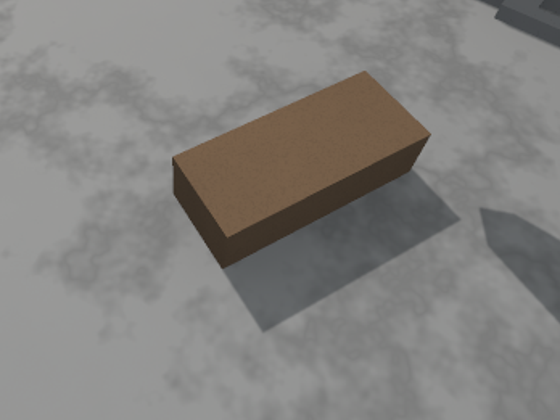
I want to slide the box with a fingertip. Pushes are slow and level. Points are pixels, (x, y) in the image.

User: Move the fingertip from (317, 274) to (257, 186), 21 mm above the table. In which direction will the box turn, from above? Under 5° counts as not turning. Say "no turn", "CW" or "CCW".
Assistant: CW
